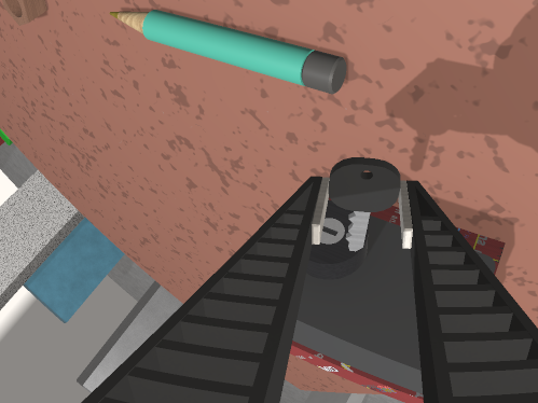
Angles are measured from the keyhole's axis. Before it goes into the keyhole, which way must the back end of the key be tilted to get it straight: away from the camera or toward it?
The back end must be tilted 2° toward the camera.
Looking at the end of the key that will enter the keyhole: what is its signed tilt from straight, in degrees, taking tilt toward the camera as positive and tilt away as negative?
2°
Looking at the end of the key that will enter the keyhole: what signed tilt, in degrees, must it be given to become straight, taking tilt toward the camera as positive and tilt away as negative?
-2°
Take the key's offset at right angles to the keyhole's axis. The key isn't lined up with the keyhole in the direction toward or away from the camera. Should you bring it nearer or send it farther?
Farther
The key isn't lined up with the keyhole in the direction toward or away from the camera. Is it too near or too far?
Too near
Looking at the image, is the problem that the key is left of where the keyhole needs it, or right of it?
It's right of it.
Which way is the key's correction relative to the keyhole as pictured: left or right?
Left
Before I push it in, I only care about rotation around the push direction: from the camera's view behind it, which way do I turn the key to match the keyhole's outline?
Clockwise
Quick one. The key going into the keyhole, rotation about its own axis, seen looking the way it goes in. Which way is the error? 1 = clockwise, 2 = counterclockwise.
2
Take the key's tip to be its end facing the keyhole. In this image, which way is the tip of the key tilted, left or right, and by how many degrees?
Left, 6 degrees
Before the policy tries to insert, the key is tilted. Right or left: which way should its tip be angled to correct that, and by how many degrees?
Right, 6 degrees
